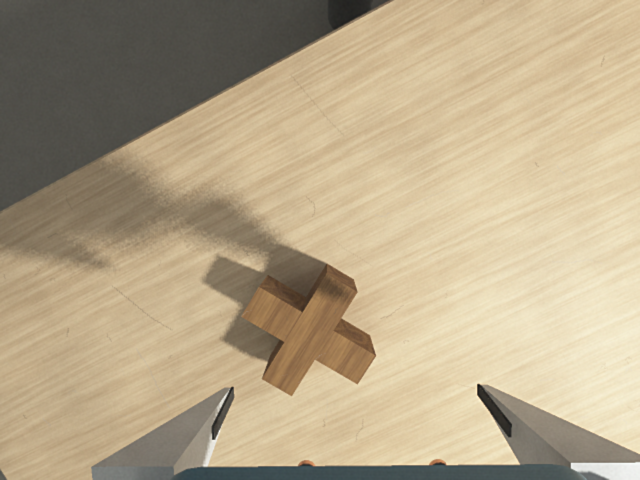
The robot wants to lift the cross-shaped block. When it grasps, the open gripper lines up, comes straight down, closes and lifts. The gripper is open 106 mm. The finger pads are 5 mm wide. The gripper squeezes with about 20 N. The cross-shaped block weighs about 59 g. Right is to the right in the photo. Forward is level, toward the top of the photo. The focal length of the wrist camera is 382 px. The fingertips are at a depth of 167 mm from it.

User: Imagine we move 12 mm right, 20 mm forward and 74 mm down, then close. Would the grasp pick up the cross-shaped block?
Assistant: No

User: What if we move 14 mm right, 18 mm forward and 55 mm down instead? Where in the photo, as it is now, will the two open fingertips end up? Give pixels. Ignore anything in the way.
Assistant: (281, 312) and (466, 309)

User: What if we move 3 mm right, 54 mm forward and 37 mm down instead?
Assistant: (254, 257) and (459, 252)

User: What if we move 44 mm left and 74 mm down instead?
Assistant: (194, 331) and (361, 328)

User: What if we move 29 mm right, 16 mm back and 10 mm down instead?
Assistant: (301, 413) and (529, 411)

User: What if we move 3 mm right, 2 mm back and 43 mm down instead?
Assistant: (257, 356) and (451, 353)

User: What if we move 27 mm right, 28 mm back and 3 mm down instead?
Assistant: (296, 447) and (531, 445)
